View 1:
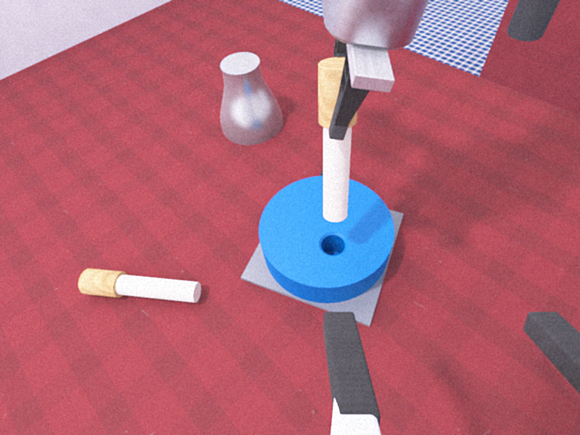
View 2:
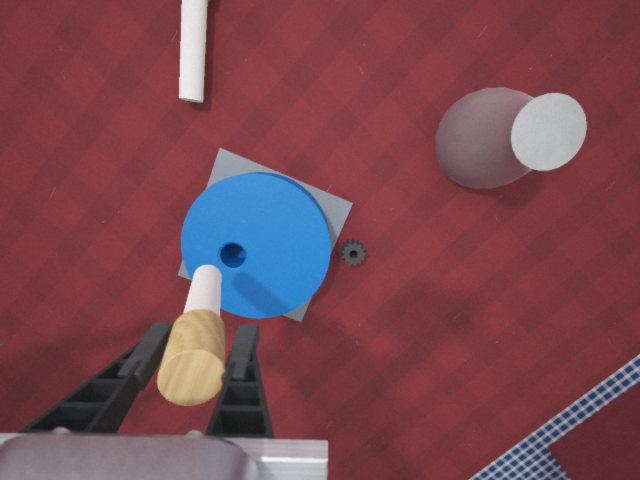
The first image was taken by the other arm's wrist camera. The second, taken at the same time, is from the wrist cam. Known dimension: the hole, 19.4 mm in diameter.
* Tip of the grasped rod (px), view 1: (335, 214)
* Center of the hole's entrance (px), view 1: (333, 243)
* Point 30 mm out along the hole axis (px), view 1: (333, 222)
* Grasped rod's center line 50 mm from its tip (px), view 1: (336, 150)
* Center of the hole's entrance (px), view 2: (232, 256)
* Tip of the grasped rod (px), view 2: (207, 277)
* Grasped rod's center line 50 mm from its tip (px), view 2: (202, 312)
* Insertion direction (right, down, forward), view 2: [0.01, -0.23, 0.97]
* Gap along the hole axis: 45.0 mm
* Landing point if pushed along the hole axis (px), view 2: (227, 257)
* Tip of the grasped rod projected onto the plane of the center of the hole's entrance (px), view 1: (333, 247)
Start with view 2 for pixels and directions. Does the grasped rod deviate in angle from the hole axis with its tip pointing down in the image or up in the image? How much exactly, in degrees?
Up, 1 degree
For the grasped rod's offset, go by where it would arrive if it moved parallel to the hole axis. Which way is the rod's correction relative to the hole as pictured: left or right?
Right
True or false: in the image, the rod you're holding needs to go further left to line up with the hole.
False
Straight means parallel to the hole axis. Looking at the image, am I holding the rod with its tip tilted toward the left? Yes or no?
Yes
